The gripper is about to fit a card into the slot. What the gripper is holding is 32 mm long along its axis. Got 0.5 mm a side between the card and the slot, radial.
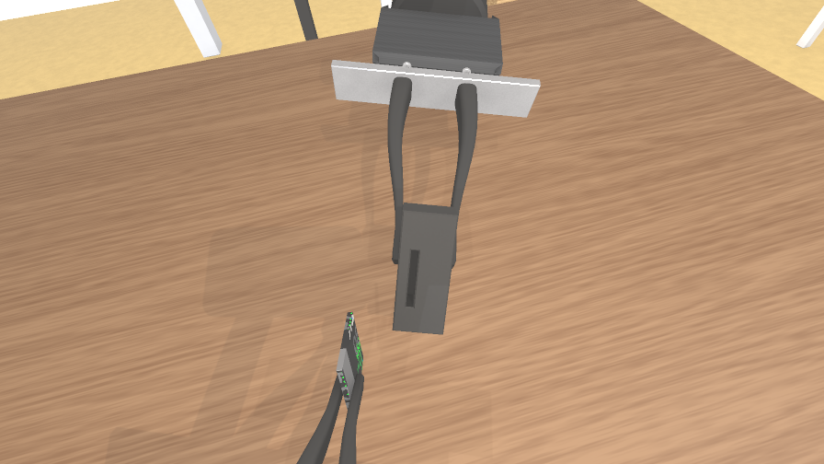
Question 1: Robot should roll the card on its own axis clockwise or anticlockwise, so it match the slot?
clockwise

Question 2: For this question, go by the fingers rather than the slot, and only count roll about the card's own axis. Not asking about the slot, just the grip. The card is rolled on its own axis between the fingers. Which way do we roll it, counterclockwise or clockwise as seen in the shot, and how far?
Clockwise, 13°

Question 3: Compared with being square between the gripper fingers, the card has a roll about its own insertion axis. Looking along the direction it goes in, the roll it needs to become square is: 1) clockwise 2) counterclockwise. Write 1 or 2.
1

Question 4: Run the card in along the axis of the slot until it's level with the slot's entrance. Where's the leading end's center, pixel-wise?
x=356, y=331

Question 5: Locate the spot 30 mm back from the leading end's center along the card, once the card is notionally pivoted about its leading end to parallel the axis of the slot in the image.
x=341, y=383

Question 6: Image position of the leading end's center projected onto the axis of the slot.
x=412, y=282

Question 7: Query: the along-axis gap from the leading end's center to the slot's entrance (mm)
2.9 mm

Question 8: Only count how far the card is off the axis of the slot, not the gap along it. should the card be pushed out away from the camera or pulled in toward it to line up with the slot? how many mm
pulled in toward the camera, 27.9 mm

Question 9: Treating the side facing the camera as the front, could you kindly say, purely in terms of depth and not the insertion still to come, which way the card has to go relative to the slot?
Toward the front

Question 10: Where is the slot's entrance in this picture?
x=412, y=279

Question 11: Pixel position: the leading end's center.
x=355, y=335

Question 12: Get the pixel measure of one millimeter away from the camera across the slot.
2.3

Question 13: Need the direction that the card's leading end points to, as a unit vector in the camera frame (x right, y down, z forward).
[-0.04, -0.40, 0.92]

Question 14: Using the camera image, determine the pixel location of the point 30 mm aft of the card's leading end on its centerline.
x=347, y=392

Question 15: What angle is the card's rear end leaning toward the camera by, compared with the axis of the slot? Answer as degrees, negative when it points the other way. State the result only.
-7

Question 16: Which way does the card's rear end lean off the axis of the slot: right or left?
right

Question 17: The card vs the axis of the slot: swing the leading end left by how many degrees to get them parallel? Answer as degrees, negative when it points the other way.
-5
